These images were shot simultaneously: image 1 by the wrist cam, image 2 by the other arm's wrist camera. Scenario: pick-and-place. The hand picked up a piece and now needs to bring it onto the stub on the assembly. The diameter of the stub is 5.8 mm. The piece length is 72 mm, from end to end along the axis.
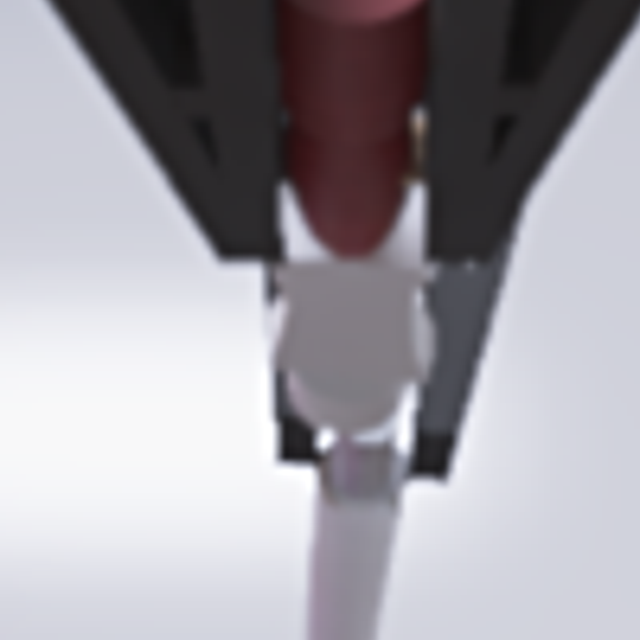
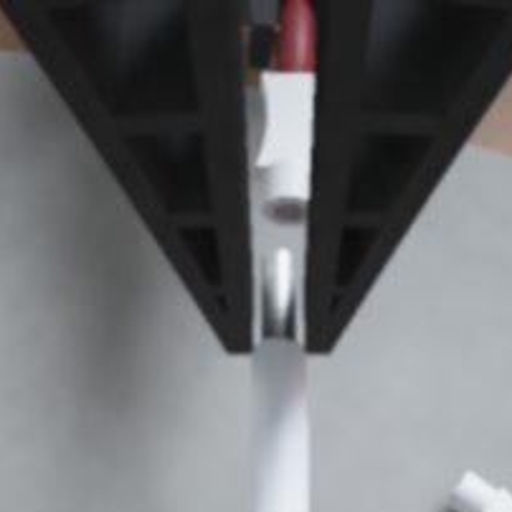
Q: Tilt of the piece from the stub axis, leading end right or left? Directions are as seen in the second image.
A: Left
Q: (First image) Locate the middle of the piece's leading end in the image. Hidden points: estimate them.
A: (348,381)
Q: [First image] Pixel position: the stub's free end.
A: (369,411)
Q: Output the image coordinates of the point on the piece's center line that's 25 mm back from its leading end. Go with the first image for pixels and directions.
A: (350,269)
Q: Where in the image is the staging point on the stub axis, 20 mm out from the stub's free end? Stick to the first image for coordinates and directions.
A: (380,332)
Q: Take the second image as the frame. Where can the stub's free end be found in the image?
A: (278,259)
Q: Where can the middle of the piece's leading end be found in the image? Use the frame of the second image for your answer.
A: (290,212)
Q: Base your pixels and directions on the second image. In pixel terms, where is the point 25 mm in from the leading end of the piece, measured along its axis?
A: (293,111)
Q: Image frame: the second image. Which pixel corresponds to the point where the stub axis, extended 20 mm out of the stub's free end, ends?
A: (278,169)
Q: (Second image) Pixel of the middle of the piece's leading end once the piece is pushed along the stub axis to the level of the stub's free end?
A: (290,262)
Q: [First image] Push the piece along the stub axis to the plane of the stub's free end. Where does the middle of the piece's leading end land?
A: (344,422)
